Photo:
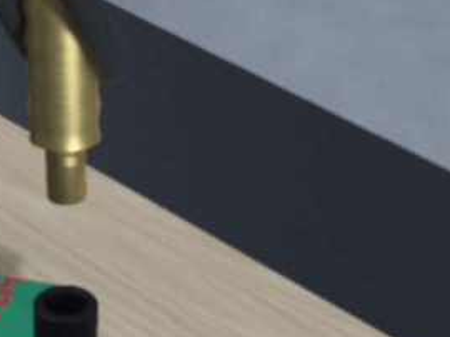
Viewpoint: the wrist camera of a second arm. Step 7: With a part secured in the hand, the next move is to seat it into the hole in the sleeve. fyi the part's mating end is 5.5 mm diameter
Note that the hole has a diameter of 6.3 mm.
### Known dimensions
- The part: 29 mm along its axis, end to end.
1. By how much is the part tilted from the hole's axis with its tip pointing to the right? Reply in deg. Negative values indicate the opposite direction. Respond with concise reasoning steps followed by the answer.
Tip at (66, 197)
20 mm back along its center line: (62, 56)
If it were straight, that would be at (67, 57)
The difference has a component of 5.2 px to the left
At about 7.84 px/mm, that's 5.2 / 7.84 = 0.7 mm
Its tail end leans asin(0.7 / 20) = 2° that way, so its tip points to the right
Final answer: 2
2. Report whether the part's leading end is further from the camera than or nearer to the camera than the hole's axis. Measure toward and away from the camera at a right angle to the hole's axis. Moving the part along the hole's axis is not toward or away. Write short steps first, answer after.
Tip at (66, 197), hole at (65, 301)
Gap along the axis ≈ 15.0 mm
Pushed straight in, it lands at (65, 288)
Its miss has a component of 13.4 px further from the camera
Scale that way ≈ 3.89 px/mm
Offset = 13.4 / 3.89 = 3.4 mm
Final answer: Further
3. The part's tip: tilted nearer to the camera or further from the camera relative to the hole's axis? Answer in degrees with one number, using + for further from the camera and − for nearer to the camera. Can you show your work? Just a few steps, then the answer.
If it were straight, the part would be seen about 63° from end-on
It's seen about 64° from end-on
Its tail end leans 64 - 63 = 1° further from the camera, so its tip points nearer to the camera
Final answer: -1
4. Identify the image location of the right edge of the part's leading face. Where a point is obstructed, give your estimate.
(86, 196)
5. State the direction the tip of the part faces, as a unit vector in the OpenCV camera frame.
[0.03, 0.90, 0.43]
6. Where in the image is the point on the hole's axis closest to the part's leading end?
(66, 208)
